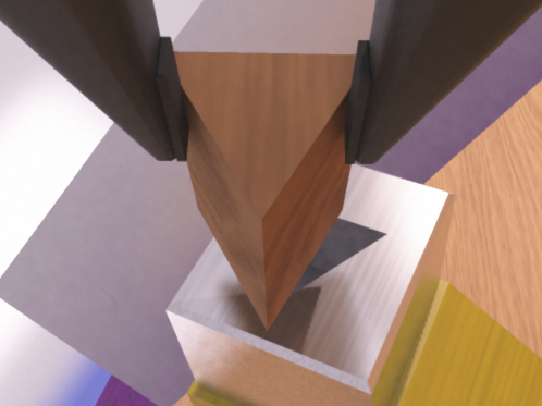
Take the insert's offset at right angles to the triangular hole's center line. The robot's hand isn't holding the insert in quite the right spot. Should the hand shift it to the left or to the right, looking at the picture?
It should shift it to the right.
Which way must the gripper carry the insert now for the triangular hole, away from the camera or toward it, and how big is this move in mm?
Away from the camera, 8.3 mm.
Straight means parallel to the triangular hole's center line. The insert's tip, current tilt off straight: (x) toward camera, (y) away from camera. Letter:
y
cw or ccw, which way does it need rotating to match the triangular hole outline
cw
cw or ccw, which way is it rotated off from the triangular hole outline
ccw
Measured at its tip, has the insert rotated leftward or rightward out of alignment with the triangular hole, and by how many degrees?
Leftward, 3.6°
